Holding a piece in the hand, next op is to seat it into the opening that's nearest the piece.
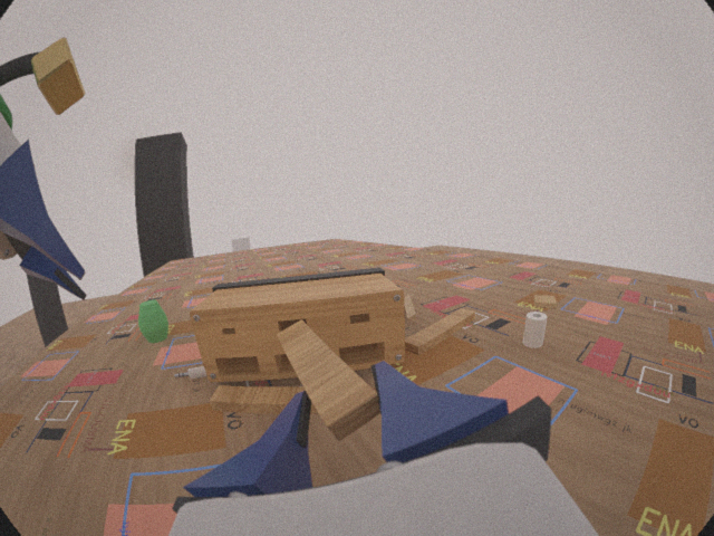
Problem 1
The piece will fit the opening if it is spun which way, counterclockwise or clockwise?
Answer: clockwise

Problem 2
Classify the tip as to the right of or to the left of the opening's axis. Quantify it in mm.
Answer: 0.1 mm right

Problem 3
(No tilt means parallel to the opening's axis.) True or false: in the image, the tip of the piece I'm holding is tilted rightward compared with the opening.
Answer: False

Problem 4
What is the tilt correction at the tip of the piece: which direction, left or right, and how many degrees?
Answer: Right, 14°

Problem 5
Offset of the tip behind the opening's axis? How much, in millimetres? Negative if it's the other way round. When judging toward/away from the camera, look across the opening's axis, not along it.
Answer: -0.1

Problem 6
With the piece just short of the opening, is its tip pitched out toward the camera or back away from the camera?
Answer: Back away from the camera

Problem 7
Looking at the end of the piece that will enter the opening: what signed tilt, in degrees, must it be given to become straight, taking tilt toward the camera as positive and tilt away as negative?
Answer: 9°
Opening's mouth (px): x=292, y=326
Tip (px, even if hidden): x=292, y=332
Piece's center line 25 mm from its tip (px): x=301, y=345
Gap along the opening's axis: 10.6 mm
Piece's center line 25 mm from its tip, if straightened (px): x=289, y=350
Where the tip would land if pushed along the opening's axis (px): x=292, y=326
